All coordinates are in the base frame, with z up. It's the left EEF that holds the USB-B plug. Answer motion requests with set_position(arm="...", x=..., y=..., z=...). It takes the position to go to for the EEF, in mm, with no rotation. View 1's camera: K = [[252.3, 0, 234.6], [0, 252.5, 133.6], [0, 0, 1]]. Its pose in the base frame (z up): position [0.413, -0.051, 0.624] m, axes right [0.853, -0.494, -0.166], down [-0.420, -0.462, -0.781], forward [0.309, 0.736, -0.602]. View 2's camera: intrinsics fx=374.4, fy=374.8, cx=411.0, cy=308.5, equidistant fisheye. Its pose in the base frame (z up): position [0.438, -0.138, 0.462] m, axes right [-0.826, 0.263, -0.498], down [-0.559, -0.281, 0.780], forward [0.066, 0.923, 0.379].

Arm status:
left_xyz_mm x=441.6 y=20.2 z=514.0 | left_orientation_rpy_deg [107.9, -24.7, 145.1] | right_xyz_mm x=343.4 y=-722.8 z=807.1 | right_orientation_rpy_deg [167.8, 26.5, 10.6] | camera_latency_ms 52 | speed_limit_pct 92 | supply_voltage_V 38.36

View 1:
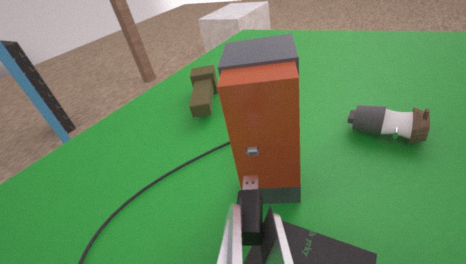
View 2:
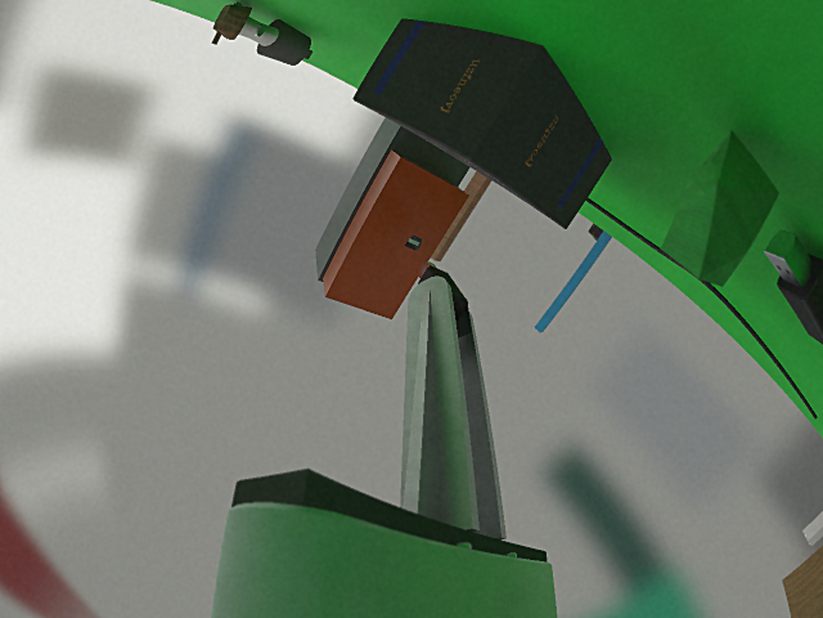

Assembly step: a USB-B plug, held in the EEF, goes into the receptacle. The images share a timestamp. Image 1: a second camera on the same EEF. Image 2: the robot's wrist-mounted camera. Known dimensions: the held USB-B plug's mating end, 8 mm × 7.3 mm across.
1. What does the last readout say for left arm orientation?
[107.9, -24.7, 145.1]

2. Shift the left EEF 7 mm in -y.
set_position(arm="left", x=441.6, y=13.2, z=514.0)

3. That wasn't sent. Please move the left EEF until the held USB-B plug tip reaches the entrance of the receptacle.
set_position(arm="left", x=456.6, y=42.3, z=511.9)
